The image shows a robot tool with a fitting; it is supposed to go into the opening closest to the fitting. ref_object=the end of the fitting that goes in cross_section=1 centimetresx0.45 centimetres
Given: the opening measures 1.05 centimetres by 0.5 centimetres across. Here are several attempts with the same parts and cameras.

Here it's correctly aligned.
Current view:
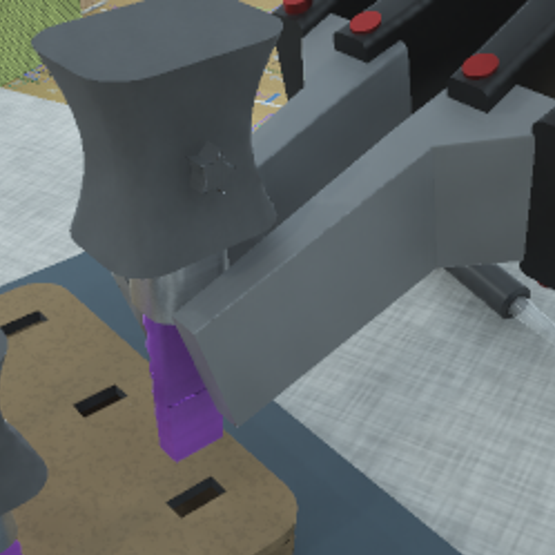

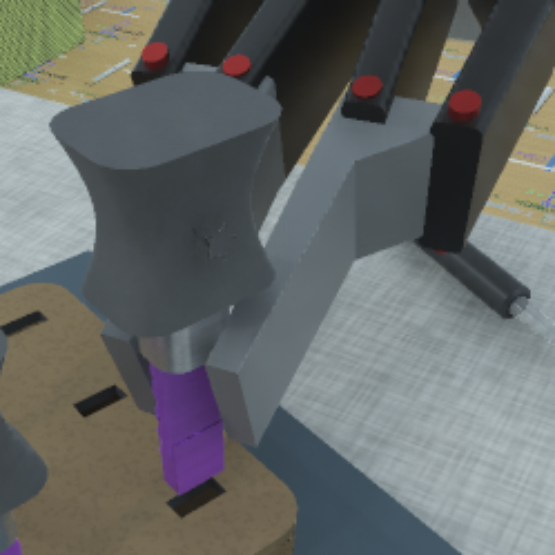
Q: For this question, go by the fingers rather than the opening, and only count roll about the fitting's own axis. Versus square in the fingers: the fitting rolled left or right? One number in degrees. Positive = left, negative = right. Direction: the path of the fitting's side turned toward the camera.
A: 27

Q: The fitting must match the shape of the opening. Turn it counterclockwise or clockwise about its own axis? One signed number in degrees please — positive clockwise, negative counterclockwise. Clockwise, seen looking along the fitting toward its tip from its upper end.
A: 0

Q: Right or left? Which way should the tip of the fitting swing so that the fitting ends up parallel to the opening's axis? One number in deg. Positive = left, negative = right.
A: 0
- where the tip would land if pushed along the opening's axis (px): [196, 496]
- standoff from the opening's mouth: 0.0056 m

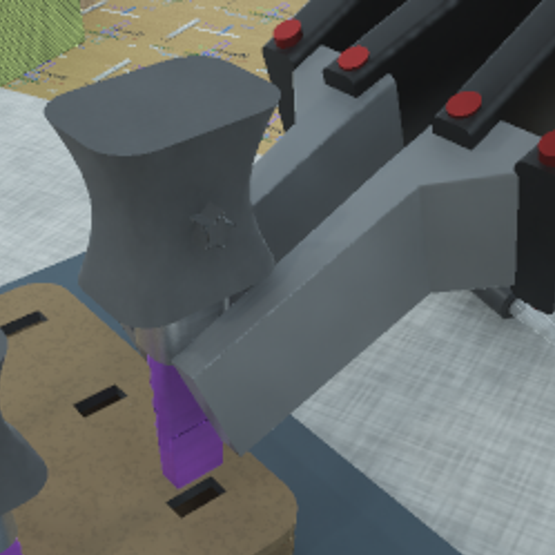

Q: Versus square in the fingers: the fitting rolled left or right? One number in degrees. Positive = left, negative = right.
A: 0

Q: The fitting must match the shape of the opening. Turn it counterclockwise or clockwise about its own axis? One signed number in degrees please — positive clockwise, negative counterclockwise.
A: 0

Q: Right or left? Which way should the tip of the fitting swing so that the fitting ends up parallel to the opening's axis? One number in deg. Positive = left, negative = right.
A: 0
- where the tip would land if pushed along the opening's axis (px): [195, 497]
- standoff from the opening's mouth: 0.0074 m

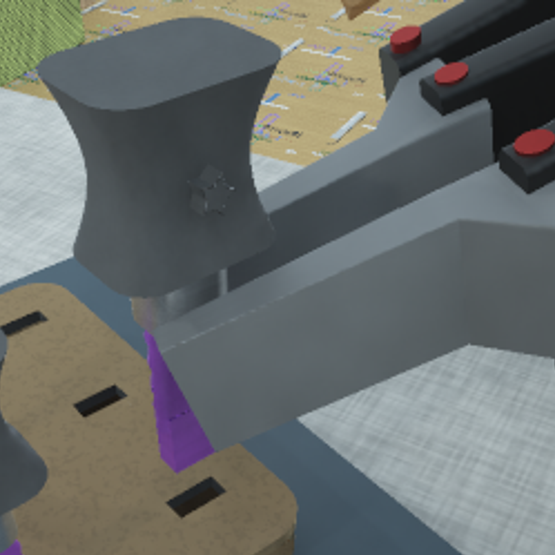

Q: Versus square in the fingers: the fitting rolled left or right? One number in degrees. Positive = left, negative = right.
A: -22

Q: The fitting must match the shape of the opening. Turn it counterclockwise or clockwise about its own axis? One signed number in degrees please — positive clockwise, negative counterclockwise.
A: 0

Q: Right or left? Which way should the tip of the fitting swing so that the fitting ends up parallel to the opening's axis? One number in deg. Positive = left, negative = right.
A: 0
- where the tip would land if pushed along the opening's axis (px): [195, 497]
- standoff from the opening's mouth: 0.0114 m

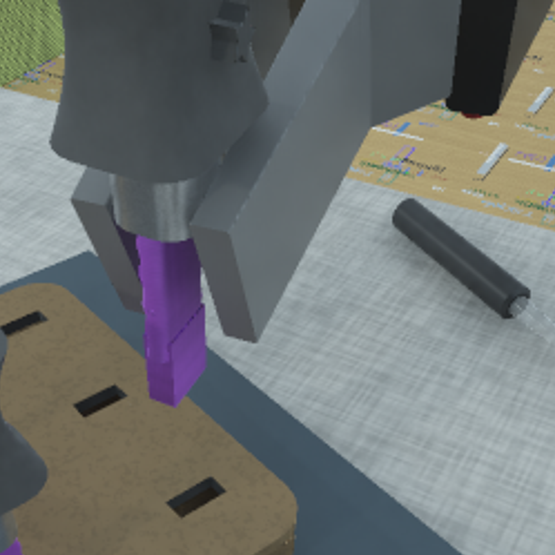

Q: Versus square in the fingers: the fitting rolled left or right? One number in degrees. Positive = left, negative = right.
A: 1

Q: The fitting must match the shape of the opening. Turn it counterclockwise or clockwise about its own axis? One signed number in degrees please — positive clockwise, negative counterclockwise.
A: 26

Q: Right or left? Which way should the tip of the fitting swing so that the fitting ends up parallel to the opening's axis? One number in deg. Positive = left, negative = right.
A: -2
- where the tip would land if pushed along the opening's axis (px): [189, 500]
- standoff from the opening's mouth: 0.0276 m

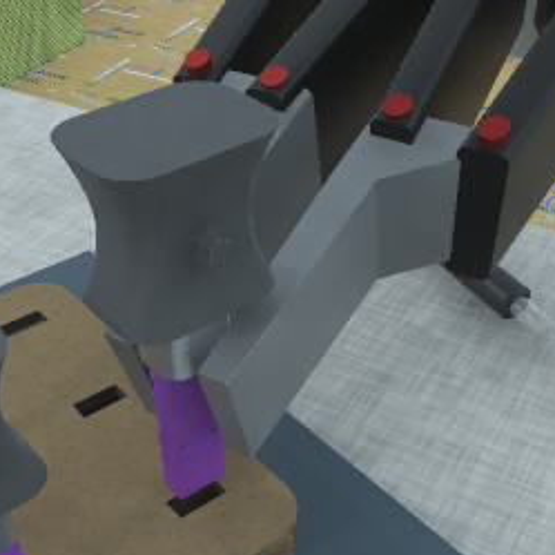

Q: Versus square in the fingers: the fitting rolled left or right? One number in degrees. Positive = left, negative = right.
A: 19

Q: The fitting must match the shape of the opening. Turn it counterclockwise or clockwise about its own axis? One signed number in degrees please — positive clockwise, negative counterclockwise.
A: 0

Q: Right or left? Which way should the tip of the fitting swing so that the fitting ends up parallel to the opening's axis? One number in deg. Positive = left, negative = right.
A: 0
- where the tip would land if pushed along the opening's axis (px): [196, 497]
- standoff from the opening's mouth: 0.0045 m

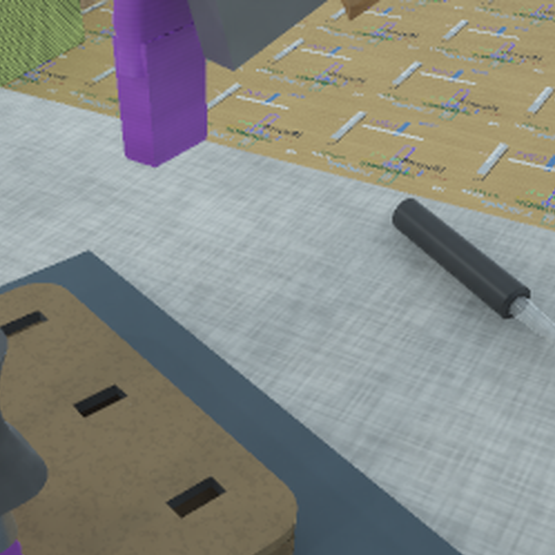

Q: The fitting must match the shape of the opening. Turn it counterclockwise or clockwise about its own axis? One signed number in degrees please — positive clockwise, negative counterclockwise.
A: 17

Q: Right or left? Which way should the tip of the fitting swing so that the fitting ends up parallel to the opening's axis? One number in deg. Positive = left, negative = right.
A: -1
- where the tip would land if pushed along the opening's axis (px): [195, 497]
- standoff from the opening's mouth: 0.0624 m
